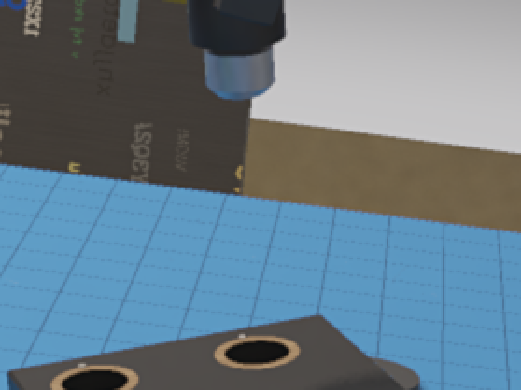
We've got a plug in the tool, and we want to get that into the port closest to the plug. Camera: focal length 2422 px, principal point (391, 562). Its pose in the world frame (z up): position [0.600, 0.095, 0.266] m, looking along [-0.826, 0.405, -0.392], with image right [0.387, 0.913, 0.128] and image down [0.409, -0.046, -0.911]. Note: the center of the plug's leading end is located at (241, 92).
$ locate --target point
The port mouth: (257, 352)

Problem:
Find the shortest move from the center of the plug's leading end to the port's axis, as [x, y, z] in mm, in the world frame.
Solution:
[0.0, -0.1, 0.0]
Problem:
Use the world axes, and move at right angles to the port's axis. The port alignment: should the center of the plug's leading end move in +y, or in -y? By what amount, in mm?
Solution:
-y, 0.1 mm
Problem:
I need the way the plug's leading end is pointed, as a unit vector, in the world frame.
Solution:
[0.00, 0.18, -0.98]
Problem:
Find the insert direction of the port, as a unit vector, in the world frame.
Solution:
[0.00, 0.17, -0.99]
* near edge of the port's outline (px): (257, 365)
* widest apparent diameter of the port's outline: 66 px
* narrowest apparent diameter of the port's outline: 25 px
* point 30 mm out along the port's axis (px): (250, 244)
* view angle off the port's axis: 68 degrees
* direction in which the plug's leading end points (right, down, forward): [0.04, 0.89, 0.46]
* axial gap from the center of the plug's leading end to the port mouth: 70.1 mm
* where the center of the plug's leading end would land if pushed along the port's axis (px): (257, 352)
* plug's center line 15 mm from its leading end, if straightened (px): (237, 33)
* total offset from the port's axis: 0.1 mm
